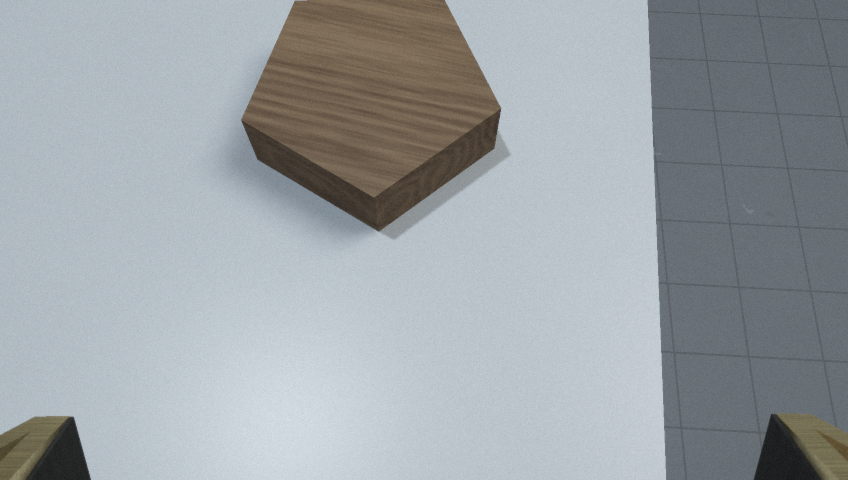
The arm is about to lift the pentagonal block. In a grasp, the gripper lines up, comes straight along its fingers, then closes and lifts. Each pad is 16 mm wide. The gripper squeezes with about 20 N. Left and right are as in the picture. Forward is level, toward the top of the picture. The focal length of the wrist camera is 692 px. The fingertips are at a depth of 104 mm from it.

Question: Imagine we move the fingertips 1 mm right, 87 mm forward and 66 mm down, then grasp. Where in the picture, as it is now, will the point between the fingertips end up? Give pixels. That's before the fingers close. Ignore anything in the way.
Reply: (428, 175)

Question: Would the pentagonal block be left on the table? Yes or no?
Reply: Yes
